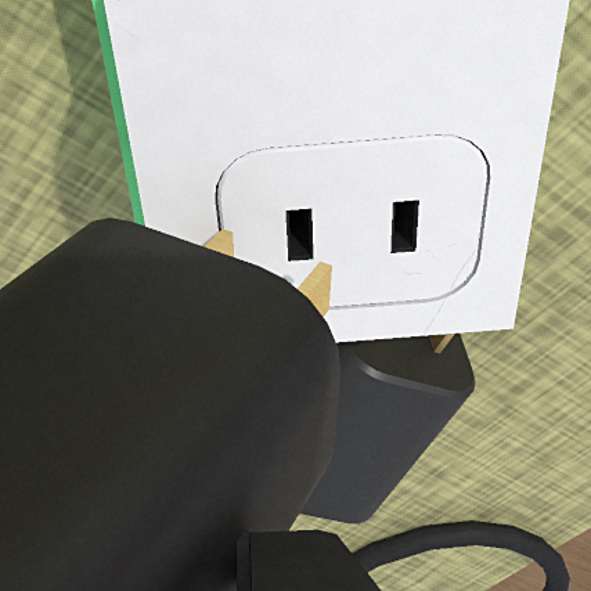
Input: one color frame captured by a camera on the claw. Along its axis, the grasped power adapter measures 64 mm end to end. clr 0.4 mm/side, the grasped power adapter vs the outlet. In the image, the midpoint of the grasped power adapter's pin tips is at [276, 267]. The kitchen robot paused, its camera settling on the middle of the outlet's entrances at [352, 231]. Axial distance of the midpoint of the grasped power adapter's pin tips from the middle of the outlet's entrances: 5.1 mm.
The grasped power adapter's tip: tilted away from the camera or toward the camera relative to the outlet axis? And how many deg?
away, 11°
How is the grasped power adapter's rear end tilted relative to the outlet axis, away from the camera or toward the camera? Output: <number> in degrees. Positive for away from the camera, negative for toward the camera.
-11
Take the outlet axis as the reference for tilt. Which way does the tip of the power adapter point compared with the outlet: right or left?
Right
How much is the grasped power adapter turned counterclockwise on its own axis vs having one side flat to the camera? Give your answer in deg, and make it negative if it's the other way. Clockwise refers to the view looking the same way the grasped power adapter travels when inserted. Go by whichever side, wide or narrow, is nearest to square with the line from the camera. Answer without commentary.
32
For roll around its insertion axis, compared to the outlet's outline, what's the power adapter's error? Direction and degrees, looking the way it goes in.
Clockwise 3°
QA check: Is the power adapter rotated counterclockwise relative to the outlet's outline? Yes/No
No
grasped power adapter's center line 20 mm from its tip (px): [179, 372]
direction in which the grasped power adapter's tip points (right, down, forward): [0.50, -0.45, 0.74]
